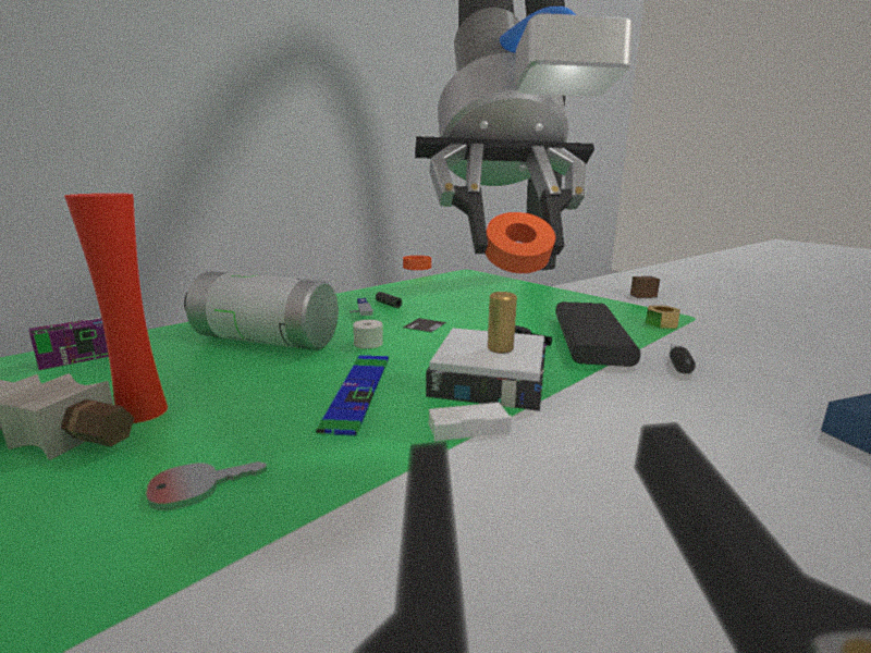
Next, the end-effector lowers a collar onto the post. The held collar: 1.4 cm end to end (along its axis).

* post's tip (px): [503, 294]
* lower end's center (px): [516, 251]
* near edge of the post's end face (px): [503, 297]
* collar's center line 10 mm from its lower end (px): [519, 237]
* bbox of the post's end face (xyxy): [491, 291, 515, 297]
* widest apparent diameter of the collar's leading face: 66 px
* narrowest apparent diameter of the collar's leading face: 42 px
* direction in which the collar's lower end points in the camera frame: [-0.06, 0.65, 0.76]
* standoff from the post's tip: 26.1 mm
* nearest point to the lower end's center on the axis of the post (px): [505, 251]
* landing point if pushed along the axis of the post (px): [513, 294]
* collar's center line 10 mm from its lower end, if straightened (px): [517, 234]
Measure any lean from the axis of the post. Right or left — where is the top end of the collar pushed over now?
It is pushed over to the right.
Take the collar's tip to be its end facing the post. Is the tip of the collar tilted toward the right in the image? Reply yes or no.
no
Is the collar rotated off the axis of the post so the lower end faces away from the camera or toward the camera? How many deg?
away, 30.8°
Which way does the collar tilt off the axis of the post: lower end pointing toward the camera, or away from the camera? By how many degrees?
away, 30.8°
